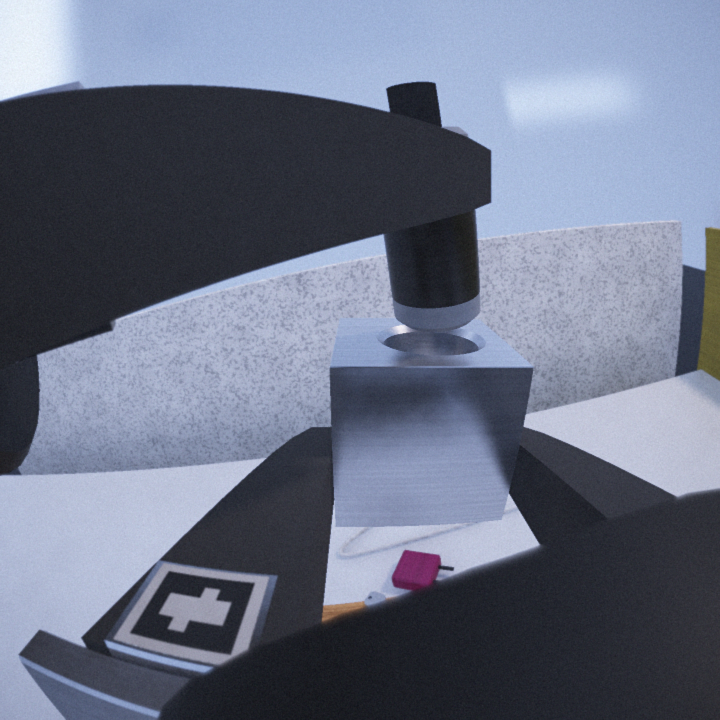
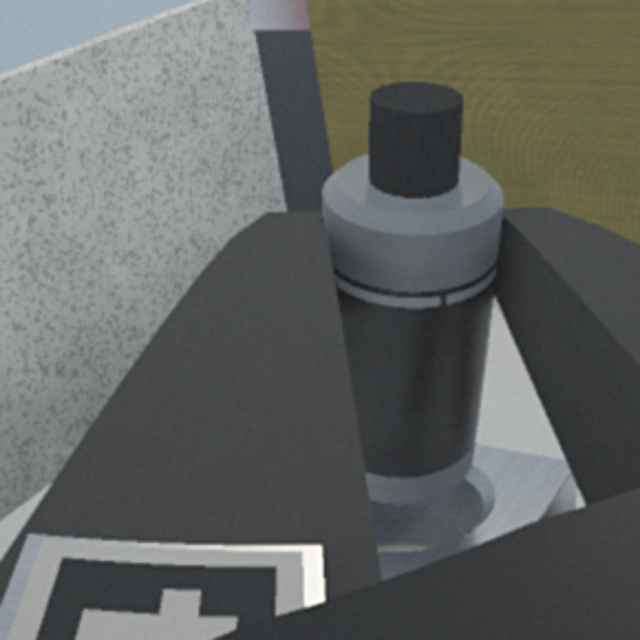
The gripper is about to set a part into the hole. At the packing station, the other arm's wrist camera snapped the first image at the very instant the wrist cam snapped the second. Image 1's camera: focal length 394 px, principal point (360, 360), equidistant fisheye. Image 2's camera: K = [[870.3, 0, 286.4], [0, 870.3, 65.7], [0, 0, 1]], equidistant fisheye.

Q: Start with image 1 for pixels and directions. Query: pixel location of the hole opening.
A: (431, 337)
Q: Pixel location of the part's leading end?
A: (437, 315)
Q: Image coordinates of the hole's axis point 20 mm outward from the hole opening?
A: (434, 269)
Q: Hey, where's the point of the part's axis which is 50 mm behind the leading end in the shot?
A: (418, 138)
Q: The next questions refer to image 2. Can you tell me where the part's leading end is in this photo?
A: (397, 459)
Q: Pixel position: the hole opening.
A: (399, 497)
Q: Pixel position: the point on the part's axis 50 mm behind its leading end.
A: (413, 193)
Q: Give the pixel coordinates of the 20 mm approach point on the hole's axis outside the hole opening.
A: (396, 393)
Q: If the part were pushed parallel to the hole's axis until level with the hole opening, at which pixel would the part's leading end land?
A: (398, 490)
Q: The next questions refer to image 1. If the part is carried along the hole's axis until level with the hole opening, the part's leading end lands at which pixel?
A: (436, 336)
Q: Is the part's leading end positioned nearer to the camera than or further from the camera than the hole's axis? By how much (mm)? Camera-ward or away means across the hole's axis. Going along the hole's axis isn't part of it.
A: further, 1.6 mm
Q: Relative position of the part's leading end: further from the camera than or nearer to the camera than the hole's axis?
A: further
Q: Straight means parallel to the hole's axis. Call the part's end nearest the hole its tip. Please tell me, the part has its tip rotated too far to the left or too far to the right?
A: Too far to the right.
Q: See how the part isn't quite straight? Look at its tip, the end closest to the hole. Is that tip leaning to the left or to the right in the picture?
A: Right
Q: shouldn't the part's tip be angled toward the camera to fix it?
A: yes
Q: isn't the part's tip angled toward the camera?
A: no
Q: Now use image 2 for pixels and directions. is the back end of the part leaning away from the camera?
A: no
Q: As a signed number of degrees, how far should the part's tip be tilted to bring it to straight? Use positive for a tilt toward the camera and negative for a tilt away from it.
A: +13°
